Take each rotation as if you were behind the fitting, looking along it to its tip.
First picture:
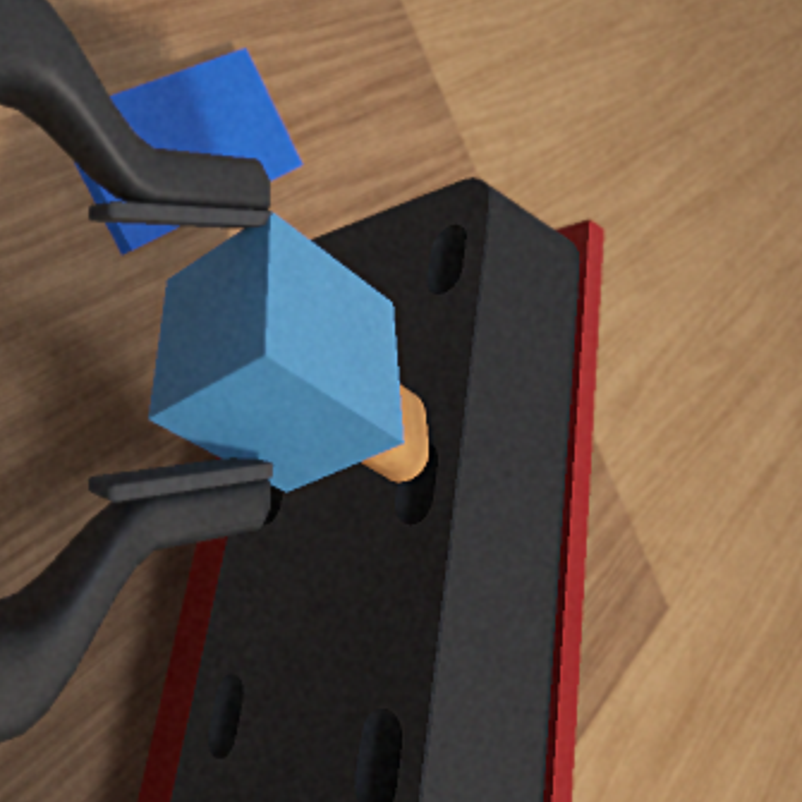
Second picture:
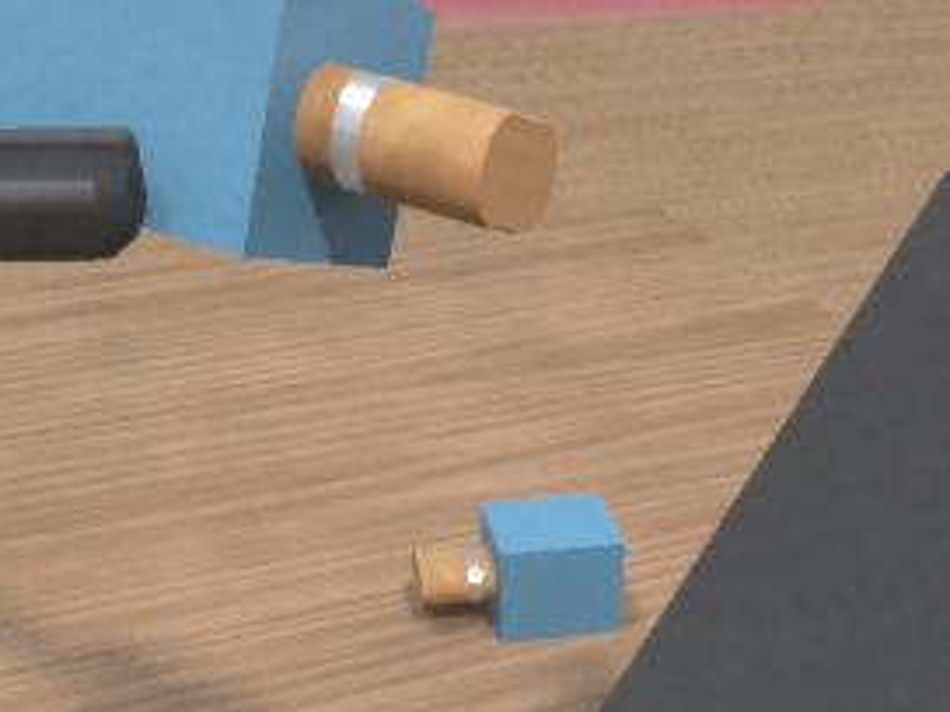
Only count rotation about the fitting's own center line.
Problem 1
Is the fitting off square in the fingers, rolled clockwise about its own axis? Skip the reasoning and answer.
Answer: No
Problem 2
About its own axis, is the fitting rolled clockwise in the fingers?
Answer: No
